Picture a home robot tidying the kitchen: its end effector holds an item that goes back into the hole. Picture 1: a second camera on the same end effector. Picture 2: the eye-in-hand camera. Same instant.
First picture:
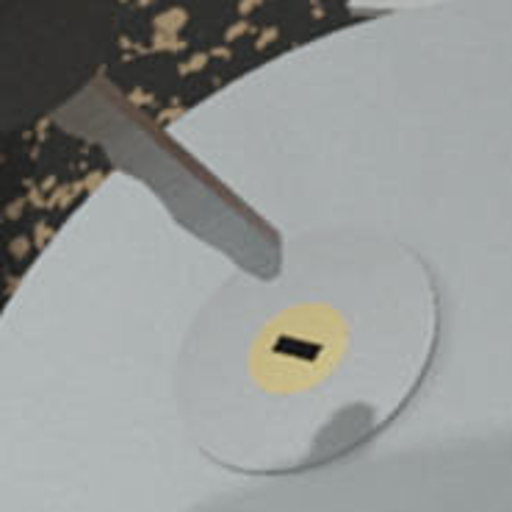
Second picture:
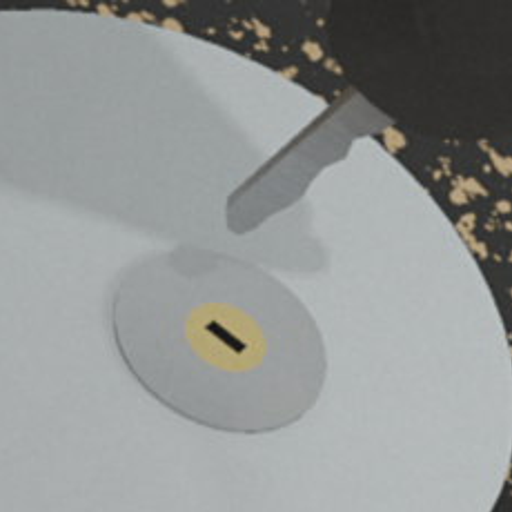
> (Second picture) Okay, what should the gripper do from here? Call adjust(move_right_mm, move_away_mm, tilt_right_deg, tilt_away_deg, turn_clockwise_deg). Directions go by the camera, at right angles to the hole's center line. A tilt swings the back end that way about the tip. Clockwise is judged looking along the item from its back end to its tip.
adjust(5.5, -2.0, -16, 0, 28)
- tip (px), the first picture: (274, 270)
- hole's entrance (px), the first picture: (297, 348)
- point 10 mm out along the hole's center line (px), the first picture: (264, 301)
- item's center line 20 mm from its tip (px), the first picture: (145, 159)
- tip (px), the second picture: (233, 225)
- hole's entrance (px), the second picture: (226, 337)
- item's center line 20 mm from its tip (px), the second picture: (323, 148)
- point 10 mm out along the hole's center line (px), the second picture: (246, 296)
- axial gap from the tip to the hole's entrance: 18.9 mm
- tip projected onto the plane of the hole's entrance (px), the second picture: (195, 309)
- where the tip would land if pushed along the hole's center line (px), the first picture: (336, 363)
